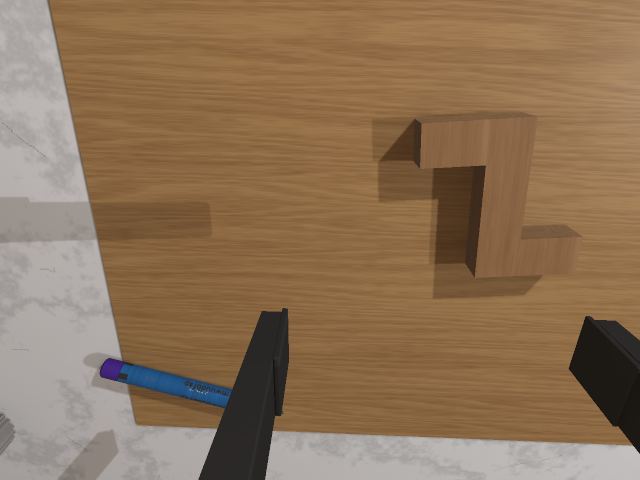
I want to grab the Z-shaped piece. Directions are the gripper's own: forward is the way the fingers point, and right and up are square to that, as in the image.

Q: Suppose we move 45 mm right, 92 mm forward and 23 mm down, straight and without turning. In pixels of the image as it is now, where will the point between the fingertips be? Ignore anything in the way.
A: (476, 261)

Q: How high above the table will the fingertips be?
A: 4 mm

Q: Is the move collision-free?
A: No

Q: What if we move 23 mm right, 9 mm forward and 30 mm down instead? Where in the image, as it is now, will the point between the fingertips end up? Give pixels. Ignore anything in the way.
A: (491, 403)

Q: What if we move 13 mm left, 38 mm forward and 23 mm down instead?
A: (363, 325)
